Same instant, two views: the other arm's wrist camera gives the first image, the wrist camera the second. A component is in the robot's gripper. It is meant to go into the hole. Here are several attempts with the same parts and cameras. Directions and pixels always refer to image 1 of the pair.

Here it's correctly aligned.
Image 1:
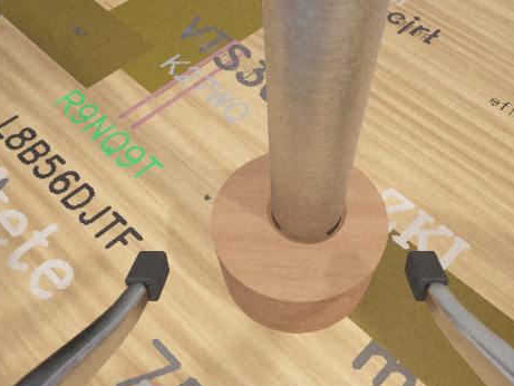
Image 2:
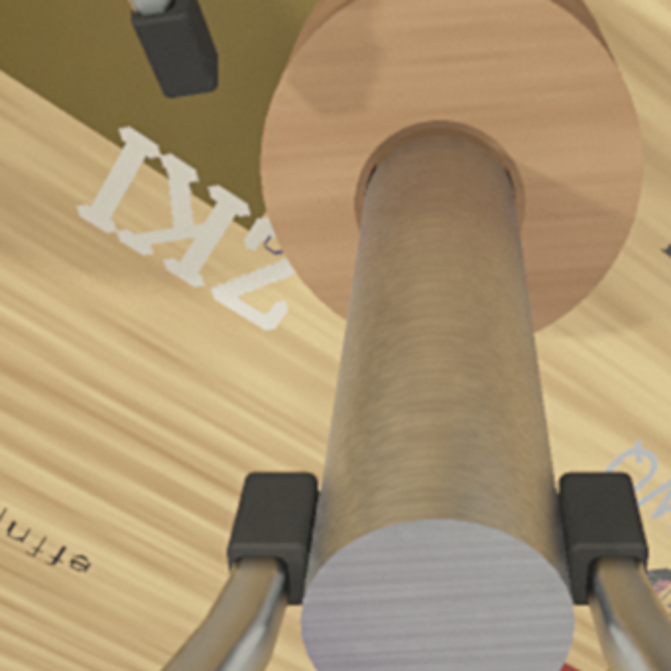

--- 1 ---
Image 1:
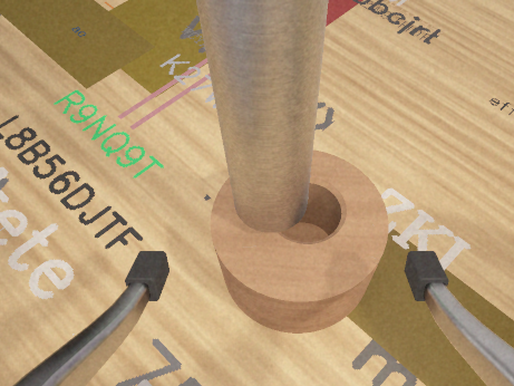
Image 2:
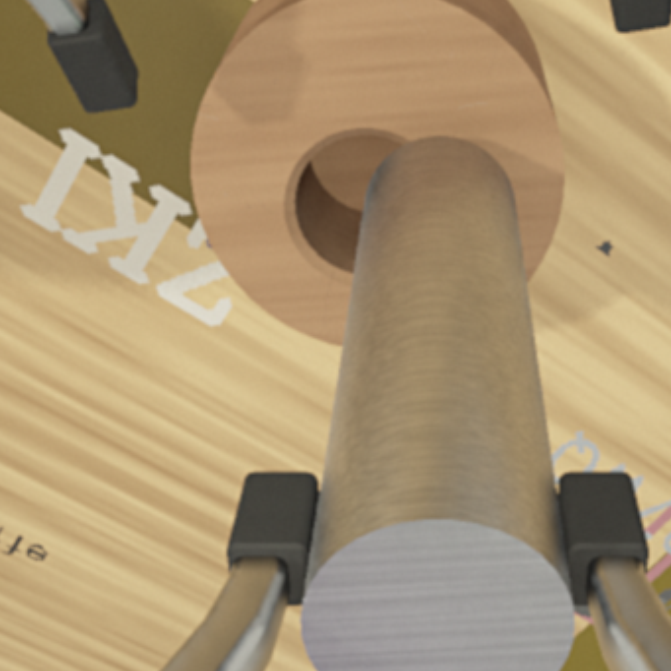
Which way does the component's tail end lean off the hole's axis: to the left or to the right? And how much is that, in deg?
0 degrees

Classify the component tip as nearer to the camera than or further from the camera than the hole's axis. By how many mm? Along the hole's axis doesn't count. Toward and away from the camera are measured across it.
nearer, 1.2 mm
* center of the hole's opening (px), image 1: (306, 208)
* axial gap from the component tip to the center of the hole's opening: 7.5 mm

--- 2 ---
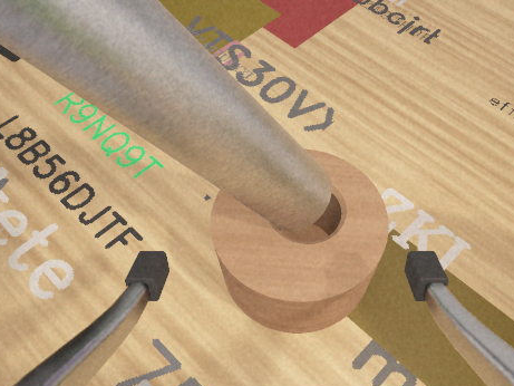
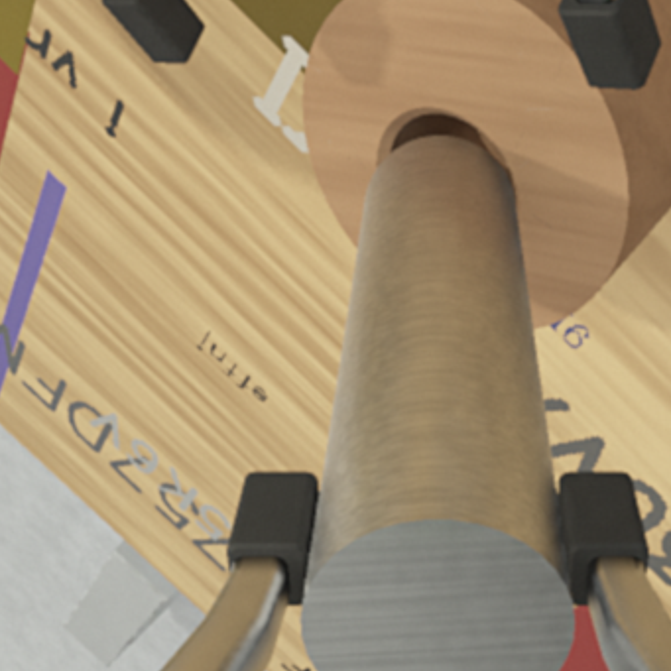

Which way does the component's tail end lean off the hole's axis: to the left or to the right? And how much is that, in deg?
left, 32 degrees

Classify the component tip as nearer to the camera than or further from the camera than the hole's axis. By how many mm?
0.0 mm
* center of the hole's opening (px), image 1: (306, 208)
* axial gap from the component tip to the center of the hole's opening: 8.4 mm

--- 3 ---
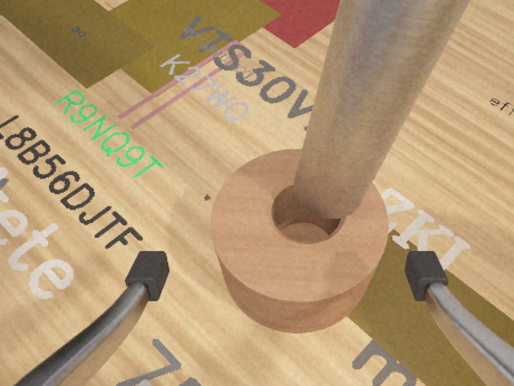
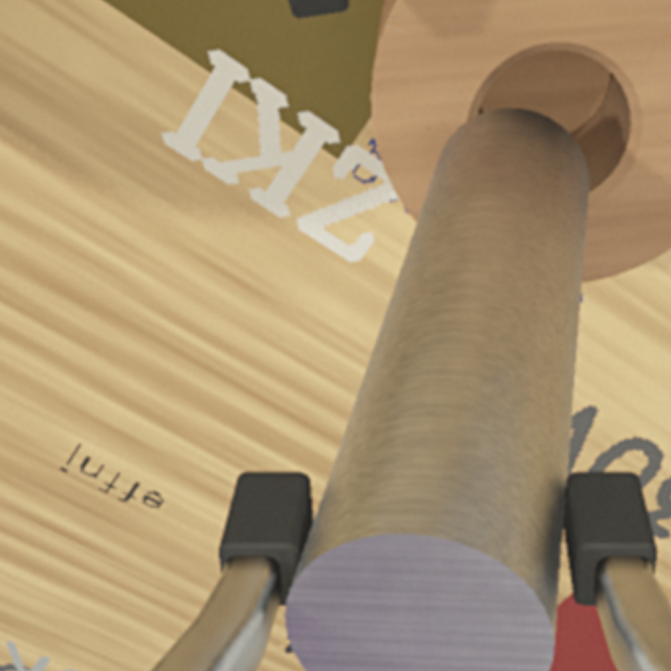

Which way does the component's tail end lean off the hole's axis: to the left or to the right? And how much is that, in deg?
right, 7 degrees

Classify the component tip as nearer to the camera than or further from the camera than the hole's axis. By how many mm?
further, 7.9 mm
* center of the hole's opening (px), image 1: (306, 208)
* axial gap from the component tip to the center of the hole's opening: 6.0 mm
